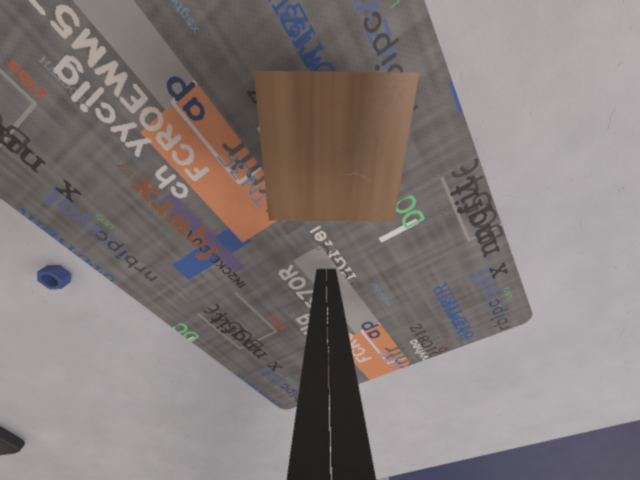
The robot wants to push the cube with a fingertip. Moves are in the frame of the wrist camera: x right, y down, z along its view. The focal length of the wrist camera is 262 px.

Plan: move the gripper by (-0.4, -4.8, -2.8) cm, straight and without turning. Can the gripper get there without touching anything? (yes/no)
no

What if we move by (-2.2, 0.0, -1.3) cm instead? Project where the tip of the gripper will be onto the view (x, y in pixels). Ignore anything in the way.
(283, 277)

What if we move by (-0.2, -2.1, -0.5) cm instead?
(322, 234)
